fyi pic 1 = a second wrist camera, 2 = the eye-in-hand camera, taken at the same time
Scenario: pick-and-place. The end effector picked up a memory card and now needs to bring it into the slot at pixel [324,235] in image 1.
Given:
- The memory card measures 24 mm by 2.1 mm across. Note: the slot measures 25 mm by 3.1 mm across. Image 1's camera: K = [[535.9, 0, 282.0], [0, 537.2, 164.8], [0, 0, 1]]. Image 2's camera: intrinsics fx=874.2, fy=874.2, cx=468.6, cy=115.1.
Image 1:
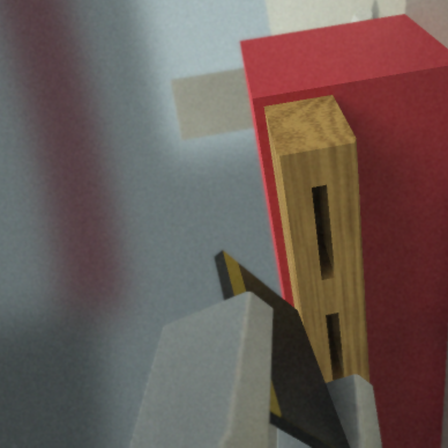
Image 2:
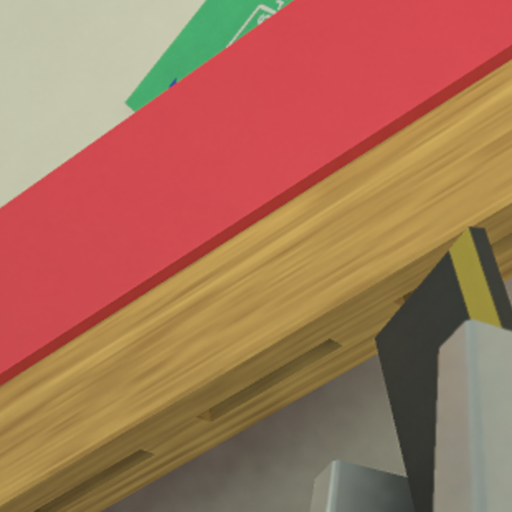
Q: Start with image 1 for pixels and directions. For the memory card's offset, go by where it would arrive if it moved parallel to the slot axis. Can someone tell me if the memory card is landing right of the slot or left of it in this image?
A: It's landing left of it.

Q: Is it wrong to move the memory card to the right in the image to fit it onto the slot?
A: No

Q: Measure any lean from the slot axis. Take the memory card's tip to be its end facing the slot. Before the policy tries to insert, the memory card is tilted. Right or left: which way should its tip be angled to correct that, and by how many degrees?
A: Right, 6.7 degrees

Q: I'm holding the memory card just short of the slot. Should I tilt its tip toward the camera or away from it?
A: Away from the camera.

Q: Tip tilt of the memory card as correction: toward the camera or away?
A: As correction, the tip should be tilted 2.0° away from the camera.

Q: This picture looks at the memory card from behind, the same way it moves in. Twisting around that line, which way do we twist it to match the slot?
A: Clockwise.

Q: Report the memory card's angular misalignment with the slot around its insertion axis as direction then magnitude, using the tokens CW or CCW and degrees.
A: CCW 30.0

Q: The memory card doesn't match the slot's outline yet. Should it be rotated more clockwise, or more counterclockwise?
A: It should be rotated more clockwise.
